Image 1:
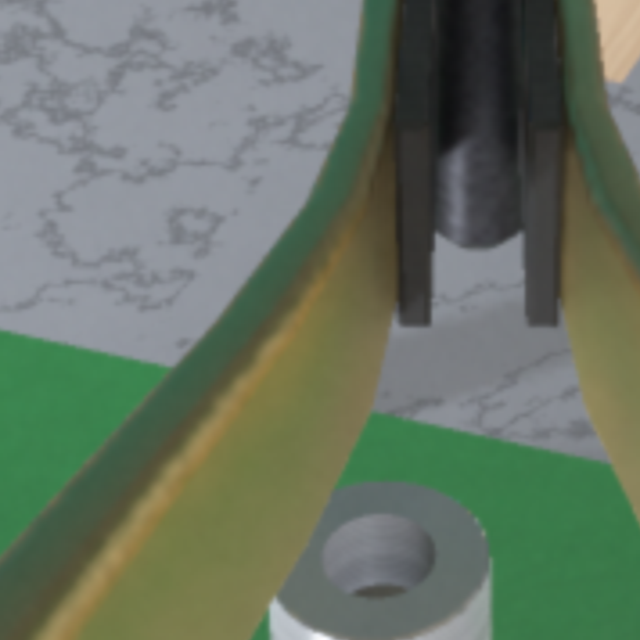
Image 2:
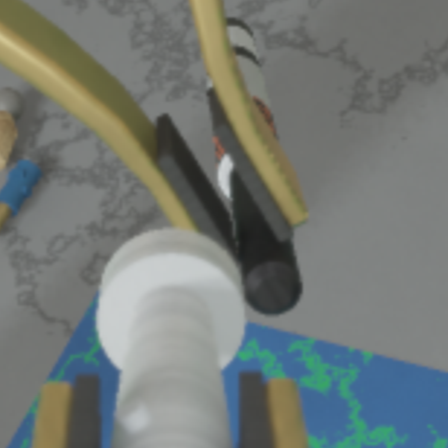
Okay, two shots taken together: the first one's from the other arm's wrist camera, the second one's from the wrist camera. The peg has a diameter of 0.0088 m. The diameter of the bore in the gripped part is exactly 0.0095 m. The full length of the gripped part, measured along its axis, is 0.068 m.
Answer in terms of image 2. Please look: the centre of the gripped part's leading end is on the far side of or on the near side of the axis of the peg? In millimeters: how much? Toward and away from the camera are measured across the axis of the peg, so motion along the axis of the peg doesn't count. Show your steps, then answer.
Image 2: leading end at (171, 293), peg at (273, 293)
Image 1: leading end at (379, 555), peg at (478, 232)
Let g be the gap along the axis, d the offset away from image 2's camera, and s the offset to the right in image 2
s ≈ -14.1 mm
In image 2 it looks -2.4 mm out along the axis: 0.44 g + 0.9 d + 0.07 s = -2.4
In image 1 it looks 25.9 mm out along the axis: 0.83 g - 0.51 d - 0.22 s = 25.9
Solving: g = 20.4 mm, d = -11.5 mm
Final answer: near side, 11.5 mm

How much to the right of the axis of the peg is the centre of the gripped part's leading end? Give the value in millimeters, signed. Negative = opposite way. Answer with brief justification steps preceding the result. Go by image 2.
Leading end at (171, 293), peg at (273, 293)
Gap along the axis ≈ 20.3 mm
Pushed straight on, it lands at (169, 232)
Its miss has a component of 96.8 px left
Scale that way ≈ 6.89 px/mm
Offset = 96.8 / 6.89 = 14.0 mm
Final answer: -14.0
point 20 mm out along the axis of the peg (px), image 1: (478, 419)
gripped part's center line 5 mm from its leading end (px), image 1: (380, 603)
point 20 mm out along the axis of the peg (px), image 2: (285, 359)
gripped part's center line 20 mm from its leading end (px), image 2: (171, 363)
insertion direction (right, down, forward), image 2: [-0.01, -0.38, 0.93]
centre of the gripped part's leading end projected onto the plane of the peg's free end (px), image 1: (374, 350)
